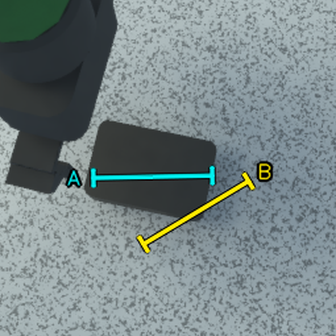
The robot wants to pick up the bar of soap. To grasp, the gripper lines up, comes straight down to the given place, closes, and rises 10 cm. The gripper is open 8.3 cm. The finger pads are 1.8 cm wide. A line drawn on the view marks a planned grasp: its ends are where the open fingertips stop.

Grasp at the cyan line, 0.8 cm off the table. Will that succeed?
No
